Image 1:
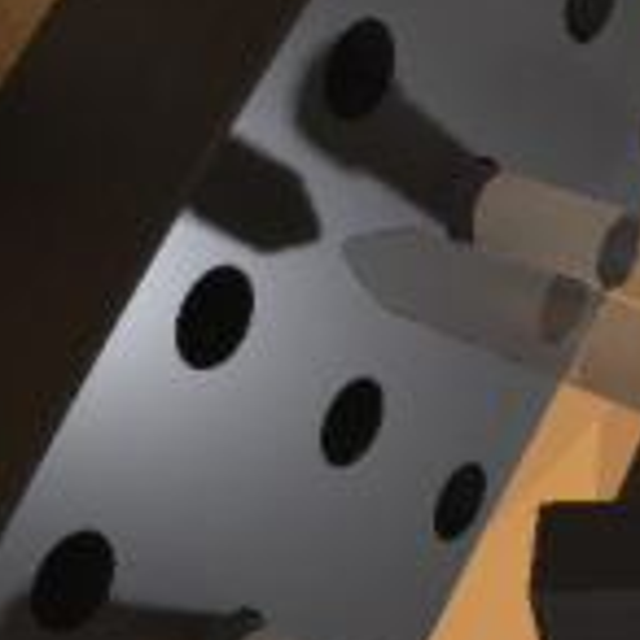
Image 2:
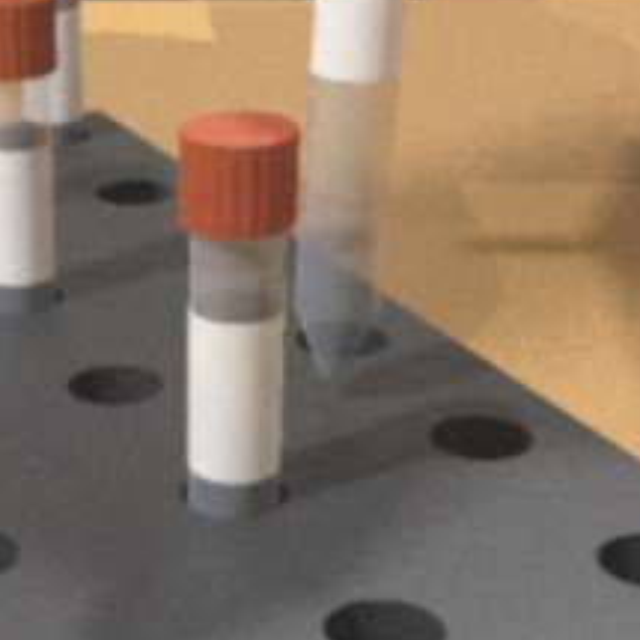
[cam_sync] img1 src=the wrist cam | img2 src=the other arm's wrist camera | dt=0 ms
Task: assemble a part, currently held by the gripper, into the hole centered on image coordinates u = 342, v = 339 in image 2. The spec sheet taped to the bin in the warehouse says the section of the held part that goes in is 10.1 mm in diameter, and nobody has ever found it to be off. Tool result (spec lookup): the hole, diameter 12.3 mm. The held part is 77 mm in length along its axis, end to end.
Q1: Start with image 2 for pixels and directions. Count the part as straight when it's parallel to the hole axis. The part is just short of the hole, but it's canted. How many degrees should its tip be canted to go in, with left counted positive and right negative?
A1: -2°
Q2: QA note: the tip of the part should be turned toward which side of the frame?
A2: Right
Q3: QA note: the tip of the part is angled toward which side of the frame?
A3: Left
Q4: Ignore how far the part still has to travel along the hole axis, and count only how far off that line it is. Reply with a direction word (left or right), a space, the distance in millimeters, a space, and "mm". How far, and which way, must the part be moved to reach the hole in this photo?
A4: right 1 mm
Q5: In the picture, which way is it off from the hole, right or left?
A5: left
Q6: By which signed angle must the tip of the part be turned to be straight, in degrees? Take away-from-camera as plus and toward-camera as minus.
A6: +3°
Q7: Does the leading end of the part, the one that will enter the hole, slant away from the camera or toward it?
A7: toward
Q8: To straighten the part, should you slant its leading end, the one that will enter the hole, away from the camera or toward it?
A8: away
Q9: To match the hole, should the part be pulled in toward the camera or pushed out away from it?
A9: Pushed out
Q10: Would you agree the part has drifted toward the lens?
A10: Yes
